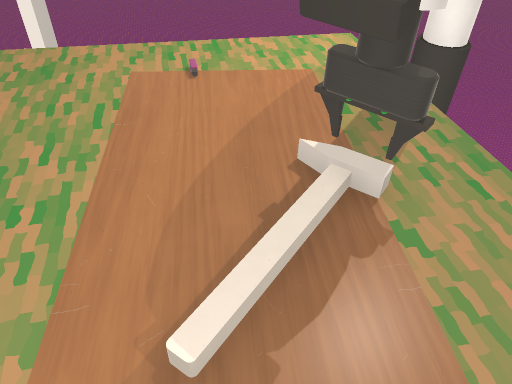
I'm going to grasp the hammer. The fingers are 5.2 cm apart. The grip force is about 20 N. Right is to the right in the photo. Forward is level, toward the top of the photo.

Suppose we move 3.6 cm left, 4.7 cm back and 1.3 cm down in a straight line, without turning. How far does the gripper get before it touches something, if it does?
All the way
